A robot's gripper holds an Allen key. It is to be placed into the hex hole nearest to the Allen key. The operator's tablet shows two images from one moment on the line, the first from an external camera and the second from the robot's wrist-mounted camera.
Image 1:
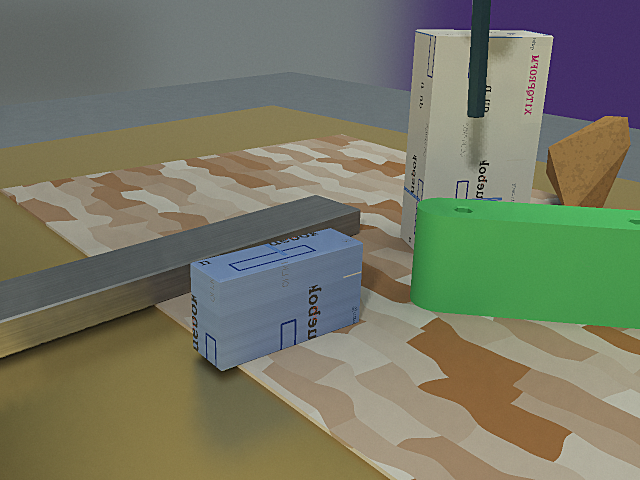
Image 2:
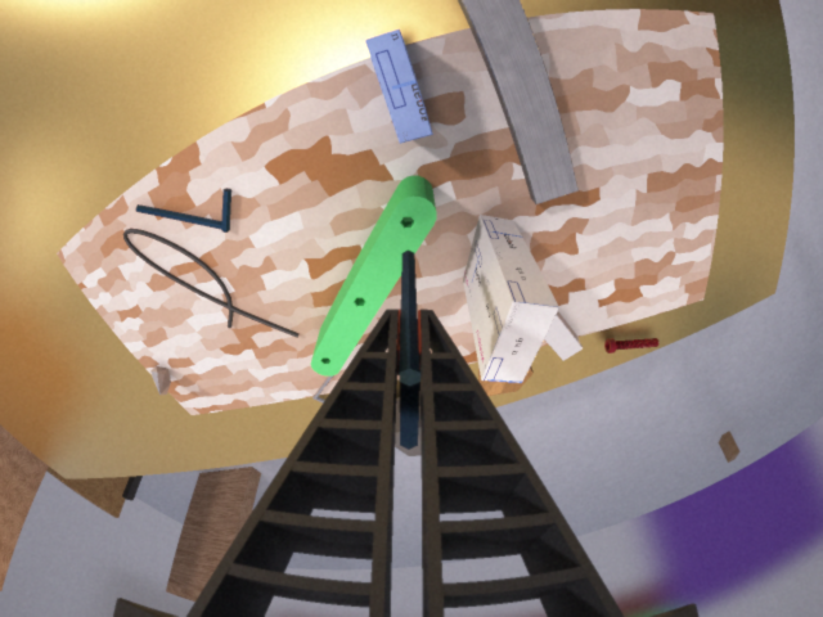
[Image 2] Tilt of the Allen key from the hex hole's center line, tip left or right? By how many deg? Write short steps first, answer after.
Tip at (408, 255)
50 mm back along its center line: (409, 328)
If it were straight, that would be at (406, 335)
The difference has a component of 1.9 px right
At about 3.22 px/mm, that's 1.9 / 3.22 = 0.6 mm
Its tail end leans asin(0.6 / 50) = 1° that way, so its tip points left
=> 1 degree left
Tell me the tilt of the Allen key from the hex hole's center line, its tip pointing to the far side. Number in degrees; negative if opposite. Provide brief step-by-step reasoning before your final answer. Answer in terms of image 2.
Tip at (408, 255)
50 mm back along its center line: (409, 328)
If it were straight, that would be at (406, 335)
The difference has a component of 6.9 px to the near side
At about 2.4 px/mm, that's 6.9 / 2.4 = 2.9 mm
Its tail end leans asin(2.9 / 50) = 3° that way, so its tip points to the far side
=> 3
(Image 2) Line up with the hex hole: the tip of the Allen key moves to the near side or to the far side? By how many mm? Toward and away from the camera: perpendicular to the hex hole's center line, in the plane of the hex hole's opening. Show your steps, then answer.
Image 2: tip at (408, 255), hex hole at (407, 222)
Image 1: tip at (475, 116), hex hole at (463, 209)
Let g be the gap along the axis, d the offset away from image 2's camera, and s the offset to the right in image 2
s ≈ 0.5 mm
In image 2 it looks 14.1 mm out along the axis: 0.42 g + 0.91 d = 14.1
In image 1 it looks 30.2 mm out along the axis: 0.95 g + 0.17 d + 0.26 s = 30.2
Solving: g = 31.5 mm, d = 1.0 mm
=> 1.0 mm to the near side
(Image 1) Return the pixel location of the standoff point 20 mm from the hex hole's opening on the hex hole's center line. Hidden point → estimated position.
(469, 151)
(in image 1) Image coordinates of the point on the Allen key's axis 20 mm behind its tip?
(478, 52)
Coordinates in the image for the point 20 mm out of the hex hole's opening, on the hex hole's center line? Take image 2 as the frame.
(407, 241)
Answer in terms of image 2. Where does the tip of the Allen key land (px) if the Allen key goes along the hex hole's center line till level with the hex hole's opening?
(408, 224)
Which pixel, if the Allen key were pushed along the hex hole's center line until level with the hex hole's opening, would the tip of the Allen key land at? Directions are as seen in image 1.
(465, 208)
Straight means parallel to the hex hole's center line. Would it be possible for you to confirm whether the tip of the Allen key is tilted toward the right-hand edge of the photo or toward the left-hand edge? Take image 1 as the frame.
It is tilted toward the right-hand edge.
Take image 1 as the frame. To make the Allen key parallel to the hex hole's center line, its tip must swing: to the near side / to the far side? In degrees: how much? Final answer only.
1 degree to the near side
